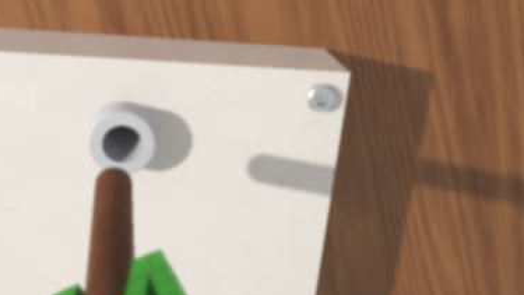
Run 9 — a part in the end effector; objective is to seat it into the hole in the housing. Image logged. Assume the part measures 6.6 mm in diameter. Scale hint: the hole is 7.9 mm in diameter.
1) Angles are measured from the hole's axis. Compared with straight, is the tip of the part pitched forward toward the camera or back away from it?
The tip is pitched back away from the camera.

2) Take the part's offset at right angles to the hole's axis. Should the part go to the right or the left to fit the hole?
It should go to the right.

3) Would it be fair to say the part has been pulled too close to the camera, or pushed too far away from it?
pushed

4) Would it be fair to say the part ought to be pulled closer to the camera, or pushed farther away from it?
pulled

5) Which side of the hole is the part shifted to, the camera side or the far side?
The far side, 0.7 mm.
